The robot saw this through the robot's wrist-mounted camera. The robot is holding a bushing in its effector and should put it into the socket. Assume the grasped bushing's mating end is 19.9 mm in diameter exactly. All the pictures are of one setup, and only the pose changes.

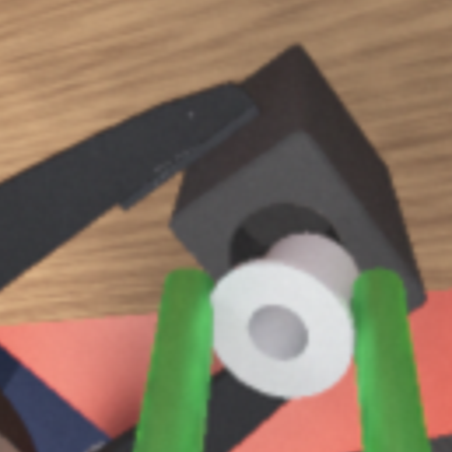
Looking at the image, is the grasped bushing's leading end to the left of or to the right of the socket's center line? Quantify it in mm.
right, 5 mm
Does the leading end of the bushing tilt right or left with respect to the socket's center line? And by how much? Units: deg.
right, 18 deg
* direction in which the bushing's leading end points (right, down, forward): [0.31, -0.44, 0.84]
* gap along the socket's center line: 10 mm

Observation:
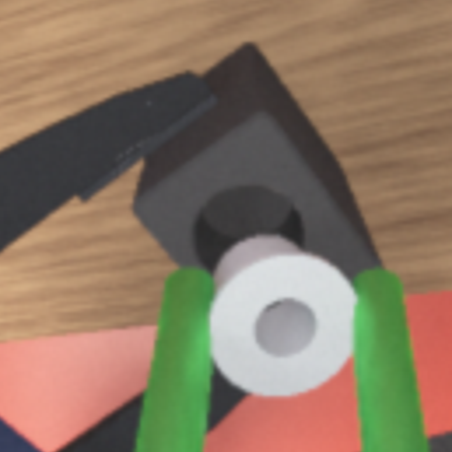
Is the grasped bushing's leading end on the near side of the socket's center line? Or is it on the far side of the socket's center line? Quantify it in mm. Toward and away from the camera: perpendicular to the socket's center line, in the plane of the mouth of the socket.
far side, 4 mm
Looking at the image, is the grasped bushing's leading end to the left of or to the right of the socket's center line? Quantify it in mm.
right, 2 mm
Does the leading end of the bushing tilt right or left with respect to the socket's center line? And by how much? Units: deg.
left, 8 deg
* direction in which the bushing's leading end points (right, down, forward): [-0.20, -0.36, 0.91]
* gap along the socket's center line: 14 mm

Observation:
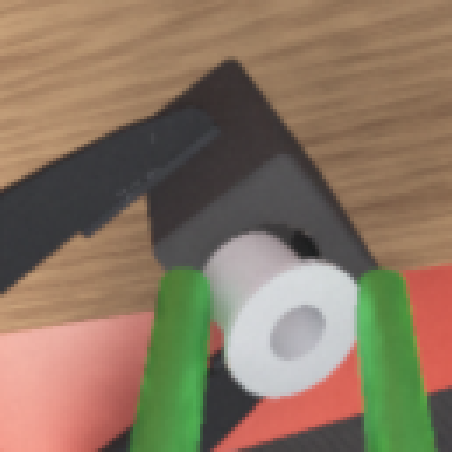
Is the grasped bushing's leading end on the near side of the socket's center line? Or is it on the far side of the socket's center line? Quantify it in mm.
near side, 7 mm
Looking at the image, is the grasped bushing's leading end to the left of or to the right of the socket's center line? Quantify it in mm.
left, 5 mm
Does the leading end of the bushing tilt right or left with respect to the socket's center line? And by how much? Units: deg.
left, 16 deg
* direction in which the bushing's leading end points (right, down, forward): [-0.46, -0.45, 0.76]
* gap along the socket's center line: 11 mm

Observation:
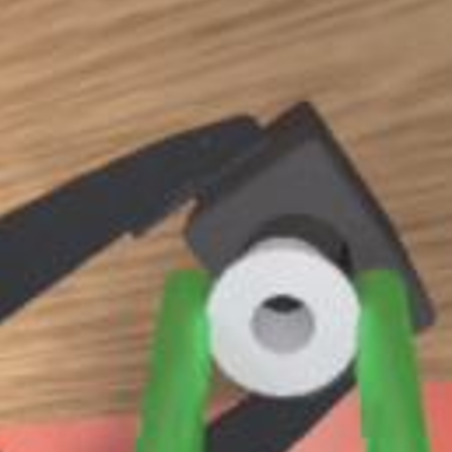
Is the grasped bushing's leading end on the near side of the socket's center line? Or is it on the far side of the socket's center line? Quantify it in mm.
0 mm
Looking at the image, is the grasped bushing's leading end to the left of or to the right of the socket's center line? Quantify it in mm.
left, 3 mm
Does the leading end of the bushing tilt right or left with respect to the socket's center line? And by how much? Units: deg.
0 deg
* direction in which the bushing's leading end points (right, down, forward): [0.01, -0.30, 0.95]
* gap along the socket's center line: 11 mm

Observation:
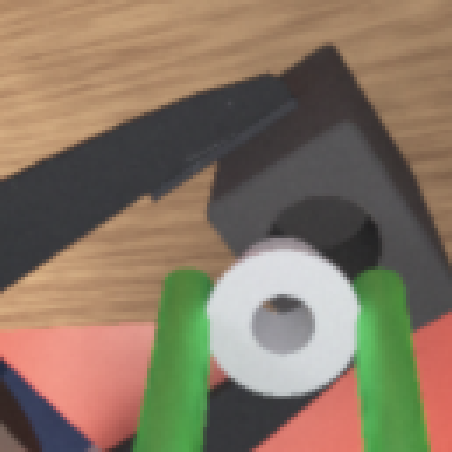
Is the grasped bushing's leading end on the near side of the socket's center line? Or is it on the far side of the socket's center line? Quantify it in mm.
far side, 4 mm
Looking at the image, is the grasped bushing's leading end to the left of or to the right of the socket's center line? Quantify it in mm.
left, 9 mm
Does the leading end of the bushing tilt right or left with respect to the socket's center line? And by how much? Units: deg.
left, 2 deg
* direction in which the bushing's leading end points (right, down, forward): [-0.01, -0.31, 0.95]
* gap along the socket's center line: 7 mm

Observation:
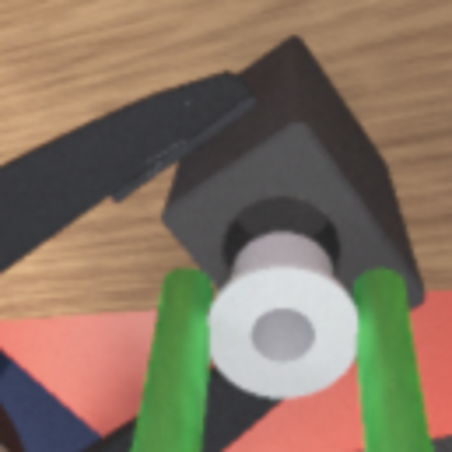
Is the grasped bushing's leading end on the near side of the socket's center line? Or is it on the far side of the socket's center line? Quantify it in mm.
far side, 3 mm
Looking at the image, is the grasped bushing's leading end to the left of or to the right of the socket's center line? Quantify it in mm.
0 mm
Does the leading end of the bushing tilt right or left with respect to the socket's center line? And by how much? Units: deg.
0 deg
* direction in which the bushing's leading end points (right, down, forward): [0.00, -0.48, 0.88]
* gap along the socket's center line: 6 mm

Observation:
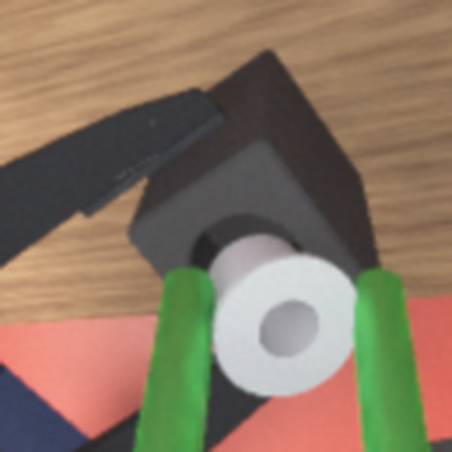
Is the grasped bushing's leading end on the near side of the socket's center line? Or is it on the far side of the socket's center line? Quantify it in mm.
0 mm
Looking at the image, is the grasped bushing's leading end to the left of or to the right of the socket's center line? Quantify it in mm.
right, 2 mm
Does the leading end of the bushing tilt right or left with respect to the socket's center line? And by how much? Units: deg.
left, 18 deg
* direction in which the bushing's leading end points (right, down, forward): [-0.30, -0.38, 0.87]
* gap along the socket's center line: 6 mm

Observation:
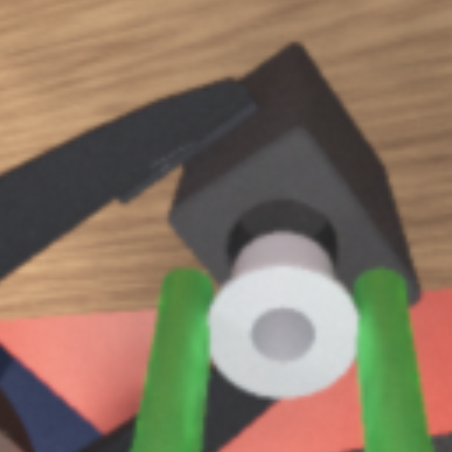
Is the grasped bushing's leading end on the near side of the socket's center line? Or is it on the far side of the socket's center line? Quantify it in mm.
0 mm
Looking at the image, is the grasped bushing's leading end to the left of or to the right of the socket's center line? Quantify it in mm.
0 mm
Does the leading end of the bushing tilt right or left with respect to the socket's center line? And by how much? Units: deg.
0 deg
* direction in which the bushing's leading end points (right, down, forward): [0.01, -0.47, 0.88]
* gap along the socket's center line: 12 mm
